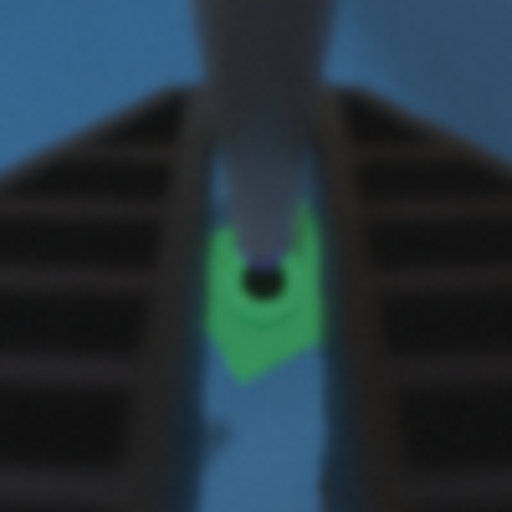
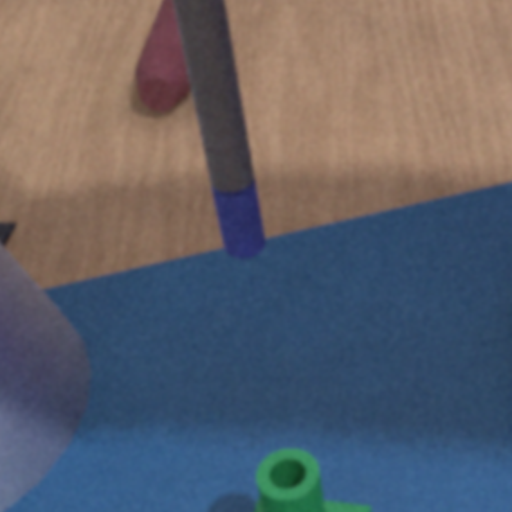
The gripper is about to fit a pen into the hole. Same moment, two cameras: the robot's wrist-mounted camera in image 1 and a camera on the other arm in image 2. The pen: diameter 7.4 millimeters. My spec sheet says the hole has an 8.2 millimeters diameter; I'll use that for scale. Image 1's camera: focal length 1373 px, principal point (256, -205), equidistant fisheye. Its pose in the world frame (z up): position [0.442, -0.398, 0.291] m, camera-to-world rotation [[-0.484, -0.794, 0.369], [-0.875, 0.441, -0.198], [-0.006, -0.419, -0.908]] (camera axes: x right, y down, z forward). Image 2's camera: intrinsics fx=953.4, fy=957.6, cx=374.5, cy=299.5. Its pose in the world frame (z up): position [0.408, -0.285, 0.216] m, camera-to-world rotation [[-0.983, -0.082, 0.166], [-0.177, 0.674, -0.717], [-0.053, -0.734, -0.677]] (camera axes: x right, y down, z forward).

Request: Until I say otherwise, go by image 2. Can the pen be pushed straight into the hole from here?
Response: Yes. It's lined up and straight, so guide it straight in.
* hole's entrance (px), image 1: (263, 280)
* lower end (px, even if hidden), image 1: (264, 241)
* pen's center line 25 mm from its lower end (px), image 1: (264, 218)
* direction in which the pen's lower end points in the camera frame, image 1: [0.01, 0.42, 0.91]
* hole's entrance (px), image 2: (287, 473)
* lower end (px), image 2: (245, 249)
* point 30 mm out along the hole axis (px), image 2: (270, 381)
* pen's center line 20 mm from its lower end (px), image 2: (227, 153)
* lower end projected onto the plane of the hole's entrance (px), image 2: (287, 473)
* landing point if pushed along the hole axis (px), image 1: (264, 280)
